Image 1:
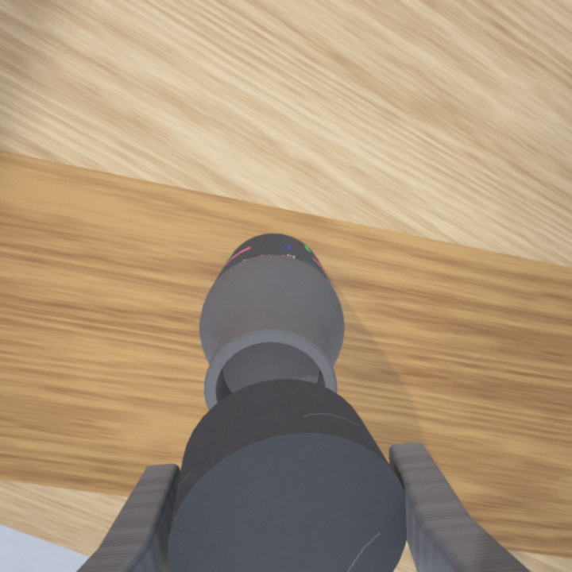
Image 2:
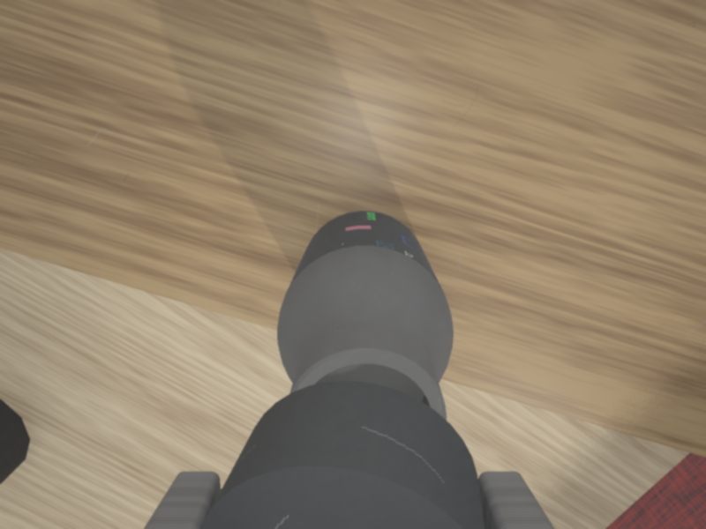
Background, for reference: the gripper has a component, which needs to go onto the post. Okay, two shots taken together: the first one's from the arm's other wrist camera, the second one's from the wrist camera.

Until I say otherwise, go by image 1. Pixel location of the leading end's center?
(279, 465)
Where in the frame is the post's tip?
(270, 392)
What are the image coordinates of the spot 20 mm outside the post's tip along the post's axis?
(269, 434)
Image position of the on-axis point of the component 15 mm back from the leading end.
(288, 513)
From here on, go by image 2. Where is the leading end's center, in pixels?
(358, 480)
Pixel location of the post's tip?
(365, 422)
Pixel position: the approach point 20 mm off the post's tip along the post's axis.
(366, 479)
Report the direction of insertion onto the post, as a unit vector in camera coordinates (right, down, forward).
[0.03, -0.29, 0.96]
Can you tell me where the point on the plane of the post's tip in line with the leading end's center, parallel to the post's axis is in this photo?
(358, 406)
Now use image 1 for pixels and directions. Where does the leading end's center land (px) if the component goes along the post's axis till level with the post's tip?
(278, 405)
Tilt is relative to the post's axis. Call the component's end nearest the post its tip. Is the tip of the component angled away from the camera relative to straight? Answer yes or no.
yes
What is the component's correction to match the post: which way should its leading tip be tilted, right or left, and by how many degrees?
Right, 7 degrees
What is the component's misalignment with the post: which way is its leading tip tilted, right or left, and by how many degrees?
Left, 7 degrees
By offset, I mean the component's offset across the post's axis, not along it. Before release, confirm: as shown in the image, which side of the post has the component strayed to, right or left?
Right
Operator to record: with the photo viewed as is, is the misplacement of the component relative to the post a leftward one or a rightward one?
Rightward
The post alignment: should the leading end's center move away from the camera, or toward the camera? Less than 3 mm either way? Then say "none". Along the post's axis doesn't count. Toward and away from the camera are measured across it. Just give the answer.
toward
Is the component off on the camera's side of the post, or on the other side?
the other side
